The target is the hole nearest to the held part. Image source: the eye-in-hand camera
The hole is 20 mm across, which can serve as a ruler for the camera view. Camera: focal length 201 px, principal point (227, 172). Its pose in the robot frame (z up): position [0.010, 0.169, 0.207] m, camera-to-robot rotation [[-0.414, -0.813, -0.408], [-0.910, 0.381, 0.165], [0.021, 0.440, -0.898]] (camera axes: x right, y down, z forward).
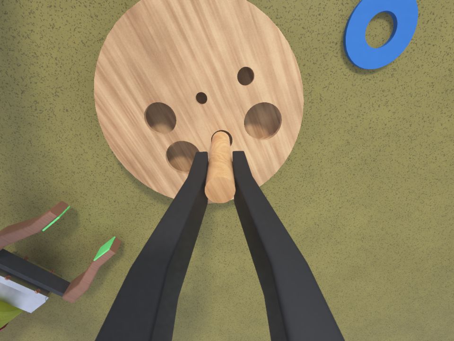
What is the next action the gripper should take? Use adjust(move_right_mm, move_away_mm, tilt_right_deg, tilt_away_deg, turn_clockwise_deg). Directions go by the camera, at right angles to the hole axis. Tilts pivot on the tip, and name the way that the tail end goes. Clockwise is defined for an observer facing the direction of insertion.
adjust(0.9, 0.6, 0, 0, 0)

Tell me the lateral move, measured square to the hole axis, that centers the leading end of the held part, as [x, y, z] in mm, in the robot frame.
[-1.0, -0.5, 0.0]

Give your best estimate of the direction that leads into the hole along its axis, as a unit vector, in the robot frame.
[0.00, 0.00, -1.00]

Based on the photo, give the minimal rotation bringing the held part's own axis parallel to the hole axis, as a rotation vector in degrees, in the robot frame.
[0, 0, 0]

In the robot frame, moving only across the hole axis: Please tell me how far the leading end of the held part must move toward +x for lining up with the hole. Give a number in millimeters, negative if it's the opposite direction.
-1
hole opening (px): (221, 140)
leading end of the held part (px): (220, 140)
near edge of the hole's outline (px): (221, 130)
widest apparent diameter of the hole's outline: 21 px
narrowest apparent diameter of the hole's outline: 21 px
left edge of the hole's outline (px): (211, 140)
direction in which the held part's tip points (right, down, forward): [-0.02, -0.44, 0.90]

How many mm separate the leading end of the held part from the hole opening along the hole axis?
Hard to tell at this size: probably 0 to 17 mm. A closer look would settle it.
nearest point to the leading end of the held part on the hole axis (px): (221, 140)
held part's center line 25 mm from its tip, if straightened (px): (220, 149)
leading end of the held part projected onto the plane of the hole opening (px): (220, 140)
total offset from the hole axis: 1 mm
